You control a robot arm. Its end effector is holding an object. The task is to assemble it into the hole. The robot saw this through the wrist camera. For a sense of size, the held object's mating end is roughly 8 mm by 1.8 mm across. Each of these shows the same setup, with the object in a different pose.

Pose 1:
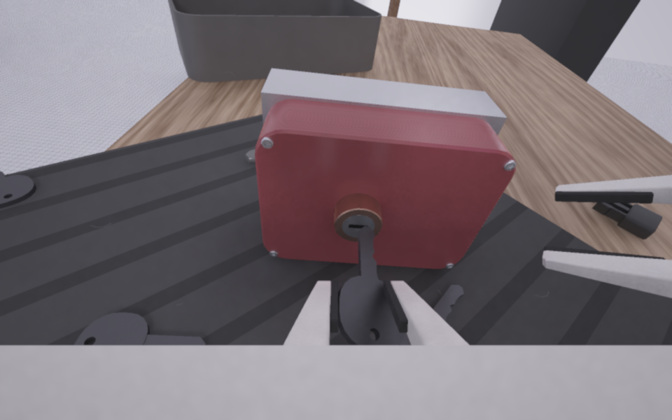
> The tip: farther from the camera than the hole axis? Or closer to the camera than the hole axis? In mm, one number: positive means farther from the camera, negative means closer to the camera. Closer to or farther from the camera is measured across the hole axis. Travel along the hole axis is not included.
0.7

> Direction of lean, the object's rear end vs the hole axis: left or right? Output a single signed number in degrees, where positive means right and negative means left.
-2
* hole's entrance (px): (358, 226)
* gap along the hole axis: 0.3 mm

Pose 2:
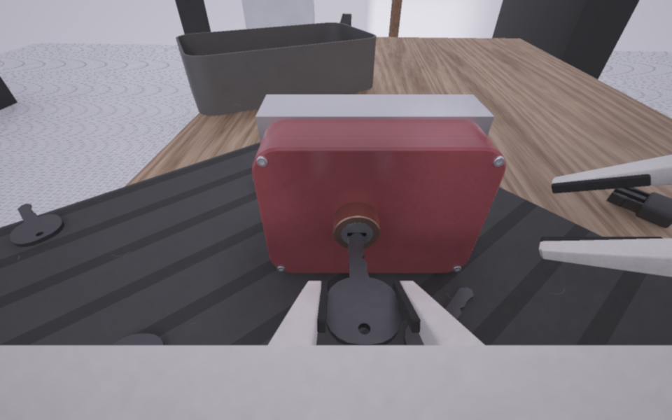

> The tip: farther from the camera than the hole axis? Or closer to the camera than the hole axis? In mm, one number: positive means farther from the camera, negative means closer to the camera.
0.0

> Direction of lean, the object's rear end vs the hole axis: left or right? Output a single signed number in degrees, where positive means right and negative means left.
0
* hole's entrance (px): (356, 234)
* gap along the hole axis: 0.2 mm

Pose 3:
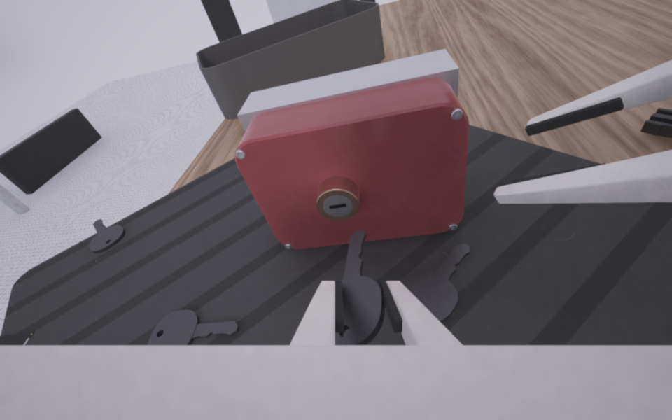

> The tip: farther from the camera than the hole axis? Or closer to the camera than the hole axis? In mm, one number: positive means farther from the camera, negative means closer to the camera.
-1.3

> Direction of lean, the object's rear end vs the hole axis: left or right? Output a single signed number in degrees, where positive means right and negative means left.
-6
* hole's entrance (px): (337, 206)
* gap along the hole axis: 17.1 mm

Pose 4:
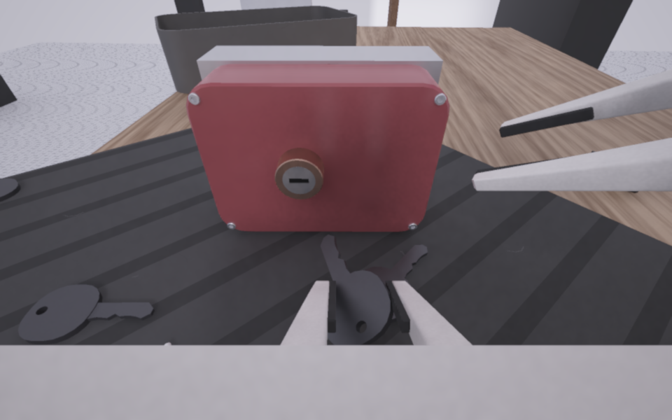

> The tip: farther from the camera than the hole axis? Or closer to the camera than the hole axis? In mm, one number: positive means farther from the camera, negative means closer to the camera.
19.6

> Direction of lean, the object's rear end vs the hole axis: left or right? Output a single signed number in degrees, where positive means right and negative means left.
17
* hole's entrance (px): (298, 180)
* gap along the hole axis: 12.4 mm

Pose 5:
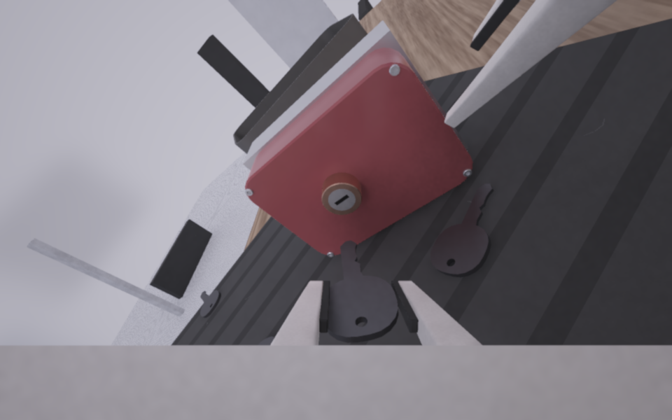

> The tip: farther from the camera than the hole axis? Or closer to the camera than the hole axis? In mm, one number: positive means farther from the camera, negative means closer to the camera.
2.8

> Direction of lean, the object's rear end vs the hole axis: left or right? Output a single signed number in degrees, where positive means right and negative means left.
4
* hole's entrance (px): (341, 200)
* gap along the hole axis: 27.5 mm

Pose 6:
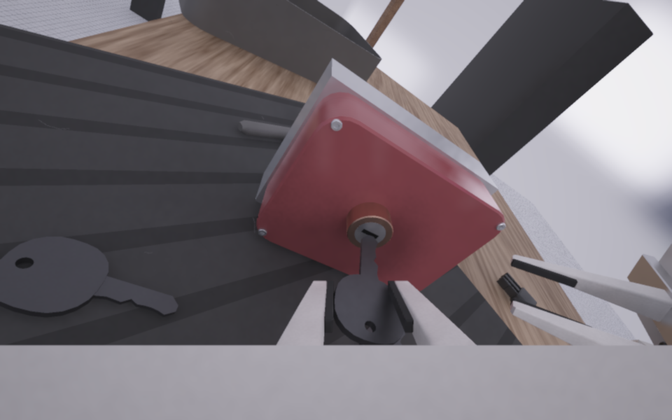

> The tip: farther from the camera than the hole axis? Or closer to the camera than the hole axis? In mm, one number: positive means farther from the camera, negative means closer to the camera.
-0.1

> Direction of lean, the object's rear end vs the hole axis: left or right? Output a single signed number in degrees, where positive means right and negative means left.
-5
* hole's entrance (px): (370, 233)
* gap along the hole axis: 2.2 mm

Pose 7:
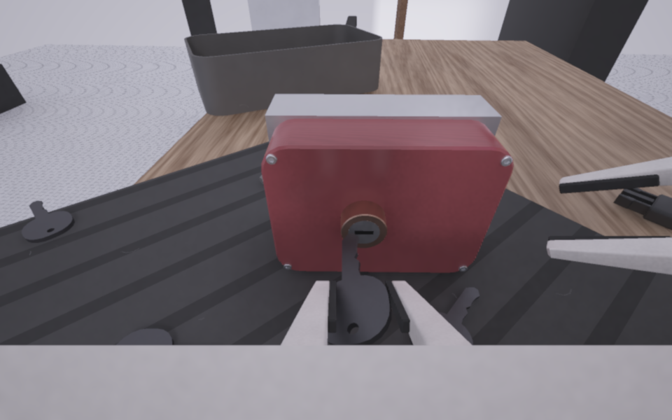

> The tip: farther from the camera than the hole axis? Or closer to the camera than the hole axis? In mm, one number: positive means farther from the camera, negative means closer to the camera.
-0.5

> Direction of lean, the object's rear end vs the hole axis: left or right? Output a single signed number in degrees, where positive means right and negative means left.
0
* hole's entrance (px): (364, 232)
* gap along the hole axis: 1.5 mm

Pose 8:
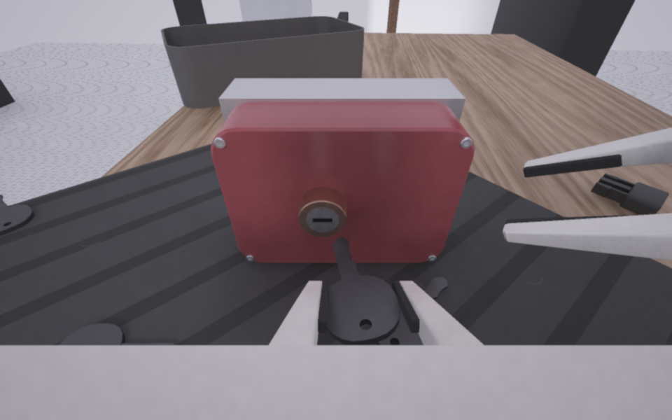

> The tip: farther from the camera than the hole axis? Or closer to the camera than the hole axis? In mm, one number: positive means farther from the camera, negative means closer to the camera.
10.1

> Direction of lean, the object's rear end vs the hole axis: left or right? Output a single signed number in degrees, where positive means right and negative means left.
10
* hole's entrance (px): (322, 220)
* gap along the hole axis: 1.0 mm
